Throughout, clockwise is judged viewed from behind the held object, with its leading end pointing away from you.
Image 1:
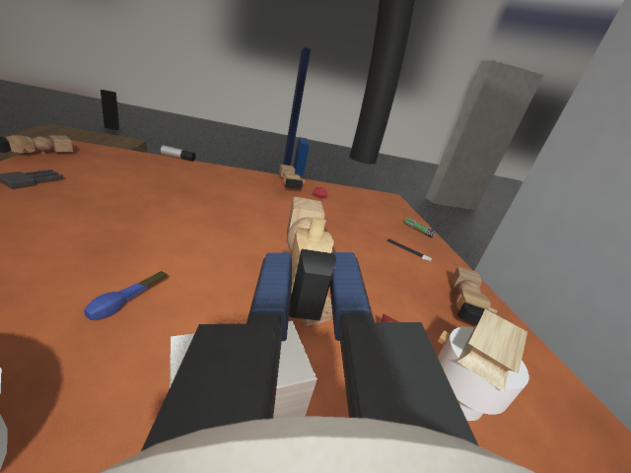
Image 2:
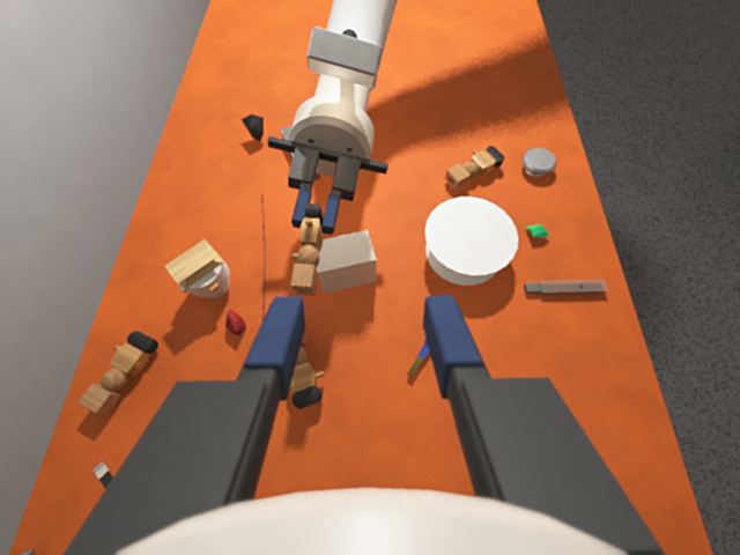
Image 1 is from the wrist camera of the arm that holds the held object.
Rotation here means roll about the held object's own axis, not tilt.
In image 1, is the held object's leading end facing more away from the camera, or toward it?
away

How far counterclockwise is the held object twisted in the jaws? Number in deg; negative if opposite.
-11.6

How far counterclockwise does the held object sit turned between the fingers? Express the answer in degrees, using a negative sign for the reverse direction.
-11.6
